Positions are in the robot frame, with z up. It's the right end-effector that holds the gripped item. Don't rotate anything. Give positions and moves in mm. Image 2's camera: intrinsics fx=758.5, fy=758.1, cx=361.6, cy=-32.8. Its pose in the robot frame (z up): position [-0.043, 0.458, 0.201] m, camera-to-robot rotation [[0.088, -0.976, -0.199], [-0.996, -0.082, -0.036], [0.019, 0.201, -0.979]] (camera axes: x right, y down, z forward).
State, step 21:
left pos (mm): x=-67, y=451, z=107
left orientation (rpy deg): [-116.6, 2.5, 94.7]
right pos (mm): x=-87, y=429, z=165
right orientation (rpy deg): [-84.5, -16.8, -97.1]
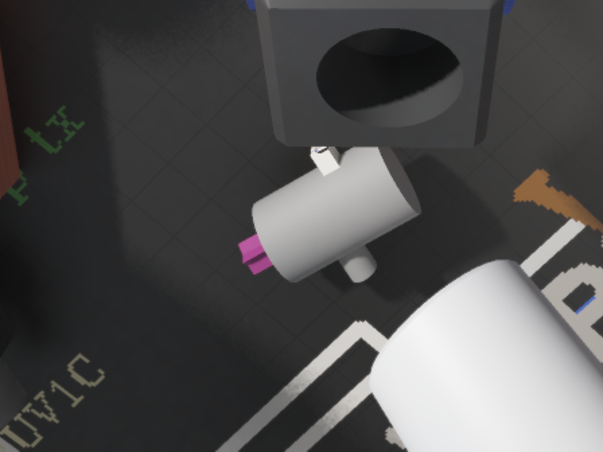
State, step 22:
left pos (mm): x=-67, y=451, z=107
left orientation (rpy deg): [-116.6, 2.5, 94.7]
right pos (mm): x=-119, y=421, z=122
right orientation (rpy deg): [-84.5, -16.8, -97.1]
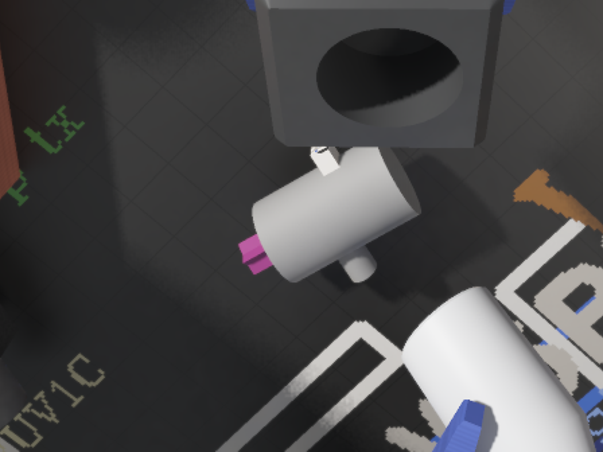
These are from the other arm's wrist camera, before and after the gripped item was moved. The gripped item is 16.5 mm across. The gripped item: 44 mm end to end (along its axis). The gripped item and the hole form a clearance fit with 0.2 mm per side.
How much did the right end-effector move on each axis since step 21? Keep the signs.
x=-32, y=-8, z=-43
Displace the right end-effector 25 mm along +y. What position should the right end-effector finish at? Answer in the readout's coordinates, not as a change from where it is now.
x=-119, y=446, z=122
